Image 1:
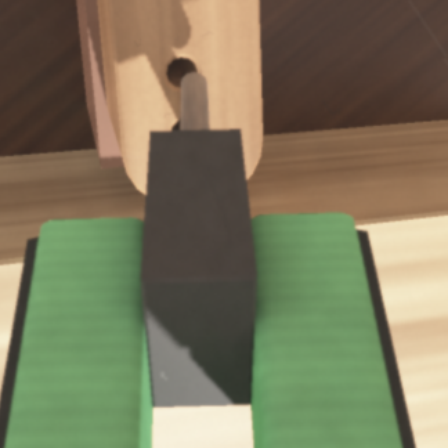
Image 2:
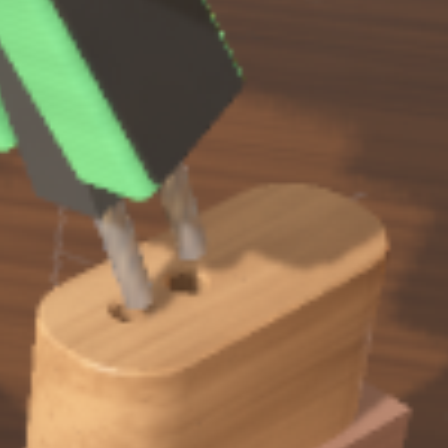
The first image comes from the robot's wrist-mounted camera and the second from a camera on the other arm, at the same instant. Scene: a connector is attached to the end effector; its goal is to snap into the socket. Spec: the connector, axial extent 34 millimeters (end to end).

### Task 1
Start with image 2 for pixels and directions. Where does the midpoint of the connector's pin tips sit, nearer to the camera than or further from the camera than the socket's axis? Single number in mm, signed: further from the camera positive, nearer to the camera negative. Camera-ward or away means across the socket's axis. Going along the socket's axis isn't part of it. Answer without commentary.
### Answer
-0.6
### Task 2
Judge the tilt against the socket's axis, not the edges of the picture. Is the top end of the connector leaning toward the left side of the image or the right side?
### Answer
Left side
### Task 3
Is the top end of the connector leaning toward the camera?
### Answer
Yes
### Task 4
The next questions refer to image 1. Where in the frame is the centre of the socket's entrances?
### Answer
[184, 104]
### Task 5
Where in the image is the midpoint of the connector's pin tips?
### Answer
[194, 110]
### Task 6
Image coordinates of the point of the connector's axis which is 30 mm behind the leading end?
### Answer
[199, 307]
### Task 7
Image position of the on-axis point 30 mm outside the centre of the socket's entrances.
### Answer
[249, 199]
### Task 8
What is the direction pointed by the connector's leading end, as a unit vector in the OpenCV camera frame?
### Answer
[-0.02, -0.57, 0.82]
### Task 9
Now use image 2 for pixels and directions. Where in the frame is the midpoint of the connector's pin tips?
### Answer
[167, 274]
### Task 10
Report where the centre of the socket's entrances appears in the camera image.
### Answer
[159, 295]
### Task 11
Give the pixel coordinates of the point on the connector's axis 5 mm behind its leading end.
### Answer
[154, 236]
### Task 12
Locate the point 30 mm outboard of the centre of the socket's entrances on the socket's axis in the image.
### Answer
[193, 23]
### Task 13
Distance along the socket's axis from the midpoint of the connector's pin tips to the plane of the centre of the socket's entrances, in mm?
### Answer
2.9 mm
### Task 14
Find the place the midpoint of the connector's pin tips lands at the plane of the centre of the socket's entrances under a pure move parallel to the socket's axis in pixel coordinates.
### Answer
[164, 298]
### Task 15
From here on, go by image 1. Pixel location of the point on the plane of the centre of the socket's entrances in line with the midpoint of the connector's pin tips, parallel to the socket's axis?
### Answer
[190, 104]
